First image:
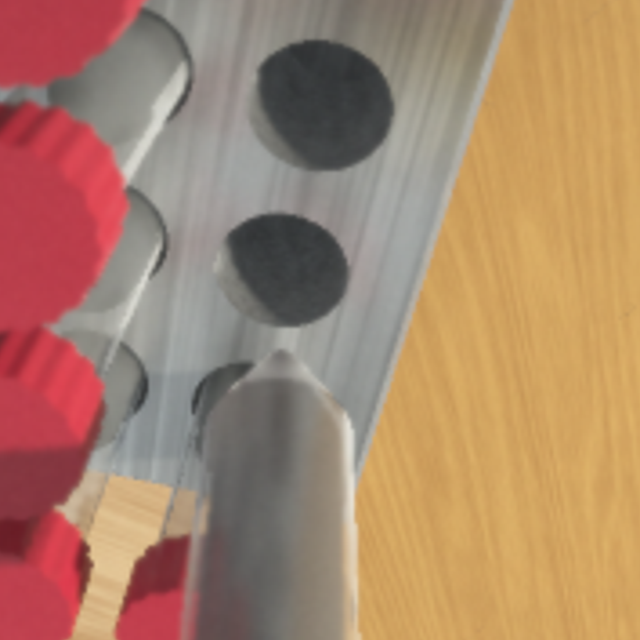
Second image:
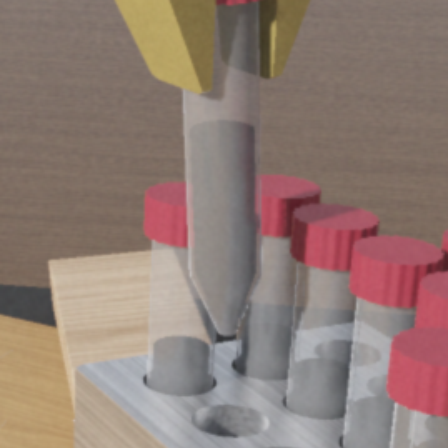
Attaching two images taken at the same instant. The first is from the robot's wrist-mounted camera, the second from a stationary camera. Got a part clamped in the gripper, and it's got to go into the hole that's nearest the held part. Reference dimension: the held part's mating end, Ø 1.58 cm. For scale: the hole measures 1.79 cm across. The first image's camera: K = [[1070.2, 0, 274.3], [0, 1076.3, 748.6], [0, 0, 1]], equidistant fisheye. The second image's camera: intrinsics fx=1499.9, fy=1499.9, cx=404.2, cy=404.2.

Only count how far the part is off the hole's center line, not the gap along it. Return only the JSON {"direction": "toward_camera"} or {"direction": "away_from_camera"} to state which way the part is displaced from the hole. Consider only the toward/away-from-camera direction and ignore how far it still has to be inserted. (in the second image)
{"direction": "toward_camera"}

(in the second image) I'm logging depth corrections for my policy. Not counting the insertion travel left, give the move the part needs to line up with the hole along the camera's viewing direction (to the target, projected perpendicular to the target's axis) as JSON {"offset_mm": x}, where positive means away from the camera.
{"offset_mm": 1.9}

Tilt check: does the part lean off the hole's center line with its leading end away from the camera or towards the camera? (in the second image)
Away

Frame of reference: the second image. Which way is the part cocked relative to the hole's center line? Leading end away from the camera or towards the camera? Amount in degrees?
Away, 3.6°

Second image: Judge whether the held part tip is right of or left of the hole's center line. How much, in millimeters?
Left, 1.9 mm

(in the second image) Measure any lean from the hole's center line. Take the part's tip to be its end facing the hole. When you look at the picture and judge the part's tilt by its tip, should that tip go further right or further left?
The tip should go further left.

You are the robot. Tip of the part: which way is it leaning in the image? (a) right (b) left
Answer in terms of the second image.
a
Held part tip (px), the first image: (281, 363)
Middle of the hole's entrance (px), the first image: (281, 271)
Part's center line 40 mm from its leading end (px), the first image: (271, 614)
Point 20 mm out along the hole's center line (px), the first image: (261, 351)
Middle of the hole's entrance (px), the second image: (230, 420)
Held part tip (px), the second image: (227, 332)
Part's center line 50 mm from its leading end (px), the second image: (222, 114)
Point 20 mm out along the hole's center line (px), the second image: (235, 340)
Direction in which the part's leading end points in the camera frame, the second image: [-0.03, 0.88, 0.47]
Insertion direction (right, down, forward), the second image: [-0.10, 0.91, 0.40]
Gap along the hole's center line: 22.7 mm
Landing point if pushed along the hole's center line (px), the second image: (221, 423)
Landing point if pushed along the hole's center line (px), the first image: (301, 271)

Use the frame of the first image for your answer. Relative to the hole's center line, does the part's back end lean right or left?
Right
